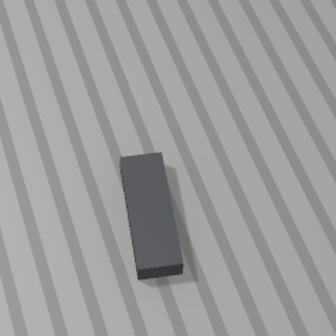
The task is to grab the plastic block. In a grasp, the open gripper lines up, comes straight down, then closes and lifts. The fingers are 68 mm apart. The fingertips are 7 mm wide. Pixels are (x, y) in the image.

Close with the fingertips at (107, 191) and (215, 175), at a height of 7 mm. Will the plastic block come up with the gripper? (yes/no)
yes
